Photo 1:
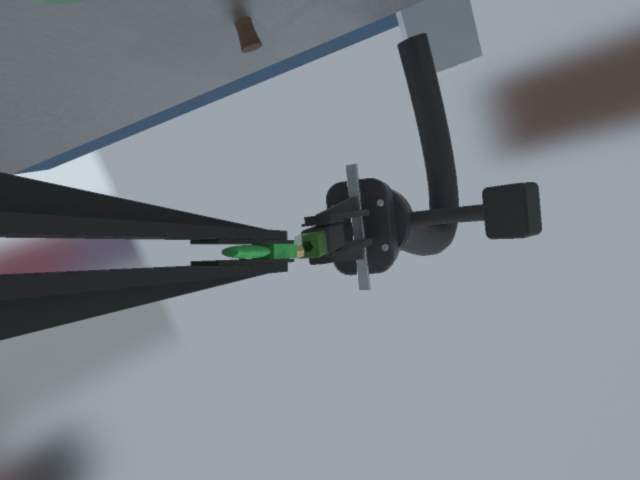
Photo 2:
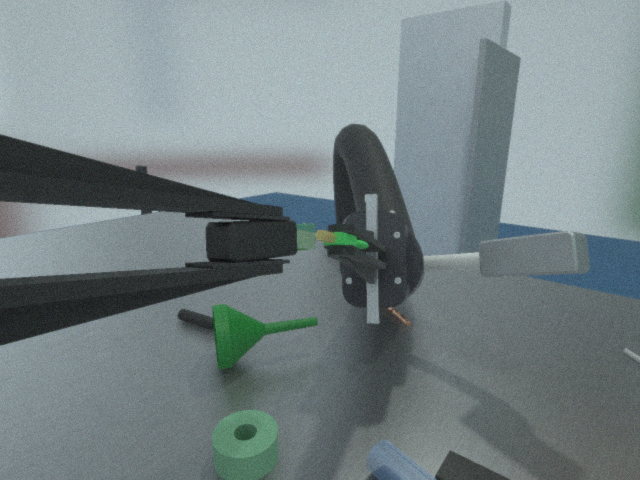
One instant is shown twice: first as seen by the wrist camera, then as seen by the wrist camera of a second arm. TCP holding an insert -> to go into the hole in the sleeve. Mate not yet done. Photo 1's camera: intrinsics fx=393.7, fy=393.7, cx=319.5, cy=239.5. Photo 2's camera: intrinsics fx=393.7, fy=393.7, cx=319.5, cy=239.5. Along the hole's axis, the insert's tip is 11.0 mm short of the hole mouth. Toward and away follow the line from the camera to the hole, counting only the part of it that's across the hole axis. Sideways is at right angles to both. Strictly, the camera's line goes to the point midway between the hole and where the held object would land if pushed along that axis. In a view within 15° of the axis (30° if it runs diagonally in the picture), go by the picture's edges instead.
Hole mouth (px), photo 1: [307, 246]
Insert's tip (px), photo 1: [299, 250]
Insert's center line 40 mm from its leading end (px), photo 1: [246, 251]
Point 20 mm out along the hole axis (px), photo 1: [292, 254]
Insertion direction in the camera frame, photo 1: [0.27, -0.14, 0.95]
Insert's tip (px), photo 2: [319, 235]
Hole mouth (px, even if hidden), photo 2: [304, 236]
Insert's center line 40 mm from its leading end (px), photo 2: [356, 244]
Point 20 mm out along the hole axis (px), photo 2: [331, 234]
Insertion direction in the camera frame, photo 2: [-0.58, 0.05, -0.81]
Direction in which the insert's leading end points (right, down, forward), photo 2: [-0.48, -0.11, -0.87]
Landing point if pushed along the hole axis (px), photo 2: [304, 236]
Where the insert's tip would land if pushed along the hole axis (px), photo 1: [307, 247]

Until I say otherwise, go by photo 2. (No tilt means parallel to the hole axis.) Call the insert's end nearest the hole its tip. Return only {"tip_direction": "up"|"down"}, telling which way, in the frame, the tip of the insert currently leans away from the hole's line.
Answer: {"tip_direction": "up"}

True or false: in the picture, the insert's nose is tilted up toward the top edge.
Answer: True

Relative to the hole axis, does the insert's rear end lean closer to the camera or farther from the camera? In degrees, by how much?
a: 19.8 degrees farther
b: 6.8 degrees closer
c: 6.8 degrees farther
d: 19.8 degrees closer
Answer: c

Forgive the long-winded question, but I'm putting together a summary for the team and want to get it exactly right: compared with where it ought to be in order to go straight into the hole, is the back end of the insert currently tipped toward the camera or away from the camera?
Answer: Away
